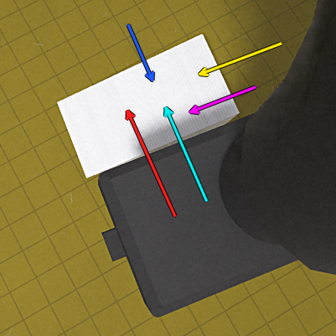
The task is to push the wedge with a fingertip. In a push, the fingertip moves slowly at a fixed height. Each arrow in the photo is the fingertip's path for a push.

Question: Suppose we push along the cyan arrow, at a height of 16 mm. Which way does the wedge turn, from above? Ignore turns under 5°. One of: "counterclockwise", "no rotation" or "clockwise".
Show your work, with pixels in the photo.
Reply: The push goes from (206, 200) to (166, 108).
In the photo, it goes mostly up.
The center of mass is at (161, 102).
The push's line passes through the center of mass.
Pushing up, through the center of mass, slides it with almost no turn.
Answer: no rotation
